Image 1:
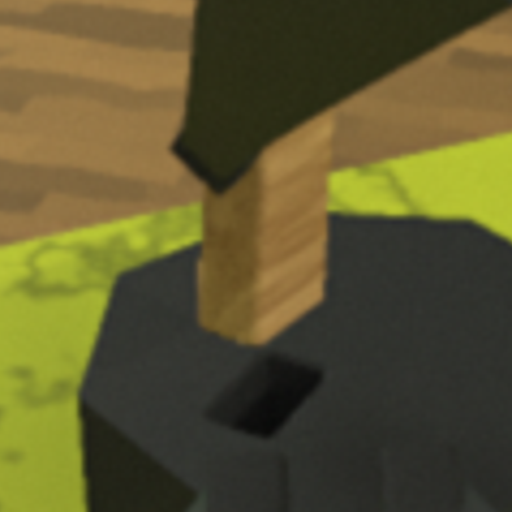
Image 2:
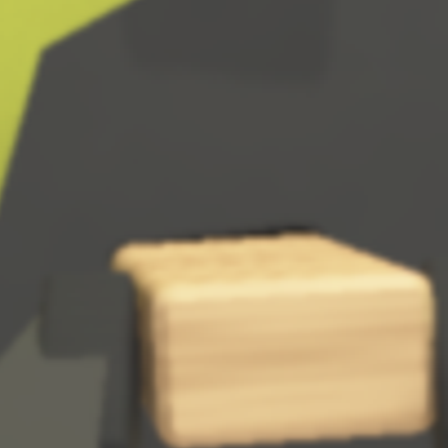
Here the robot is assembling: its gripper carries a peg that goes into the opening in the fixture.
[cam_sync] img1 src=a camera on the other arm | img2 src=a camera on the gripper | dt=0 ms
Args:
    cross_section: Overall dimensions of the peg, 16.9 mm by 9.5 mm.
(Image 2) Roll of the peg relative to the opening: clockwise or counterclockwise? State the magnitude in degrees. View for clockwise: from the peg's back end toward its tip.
Clockwise, 4°

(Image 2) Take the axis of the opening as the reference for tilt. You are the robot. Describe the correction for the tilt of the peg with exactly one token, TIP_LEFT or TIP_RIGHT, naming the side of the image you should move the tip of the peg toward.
TIP_RIGHT

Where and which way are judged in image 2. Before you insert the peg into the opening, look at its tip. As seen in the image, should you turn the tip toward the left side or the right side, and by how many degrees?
The right side, 5 degrees

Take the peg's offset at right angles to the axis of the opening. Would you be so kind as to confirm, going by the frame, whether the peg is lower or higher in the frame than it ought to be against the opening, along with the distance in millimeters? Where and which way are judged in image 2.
Higher, 1 mm

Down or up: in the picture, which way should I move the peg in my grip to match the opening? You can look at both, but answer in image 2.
down
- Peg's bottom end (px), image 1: [262, 315]
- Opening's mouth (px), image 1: [268, 392]
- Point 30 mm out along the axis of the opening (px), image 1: [268, 196]
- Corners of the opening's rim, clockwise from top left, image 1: [265, 350], [330, 369], [270, 438], [203, 416]
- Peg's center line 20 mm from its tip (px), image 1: [267, 173]
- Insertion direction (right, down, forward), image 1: [0.00, 0.84, 0.55]
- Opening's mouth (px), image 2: [220, 295]
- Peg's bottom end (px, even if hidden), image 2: [223, 302]
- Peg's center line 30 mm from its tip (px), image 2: [281, 348]
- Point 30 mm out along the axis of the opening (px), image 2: [232, 346]
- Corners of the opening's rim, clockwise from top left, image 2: [111, 248], [316, 224], [330, 342], [125, 366]
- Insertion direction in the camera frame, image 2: [-0.02, -0.02, 1.00]
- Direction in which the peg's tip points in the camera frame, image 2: [-0.11, 0.00, 0.99]
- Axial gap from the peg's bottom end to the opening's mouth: 12 mm
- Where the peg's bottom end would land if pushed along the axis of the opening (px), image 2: [219, 285]
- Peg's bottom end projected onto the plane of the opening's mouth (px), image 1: [262, 390]

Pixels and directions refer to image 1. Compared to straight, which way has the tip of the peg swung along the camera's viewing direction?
Toward the camera

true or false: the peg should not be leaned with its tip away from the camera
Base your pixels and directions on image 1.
false
